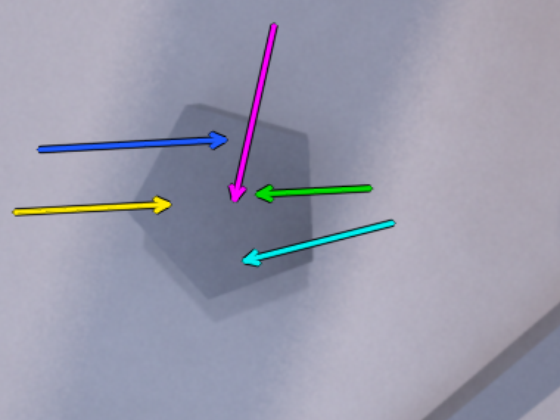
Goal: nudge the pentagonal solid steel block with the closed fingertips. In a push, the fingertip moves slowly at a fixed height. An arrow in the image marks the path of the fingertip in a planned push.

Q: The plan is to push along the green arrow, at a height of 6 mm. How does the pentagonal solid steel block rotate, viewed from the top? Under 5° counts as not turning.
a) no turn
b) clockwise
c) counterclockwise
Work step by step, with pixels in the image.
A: The push goes from [369, 188] to [258, 194].
In the image, it goes mostly left.
The center of mass is at [233, 199]. Projected to the push's height, it's at [235, 195].
The push's line passes through the center of mass.
Pushing left, through the center of mass, slides it with almost no turn.
Answer: a
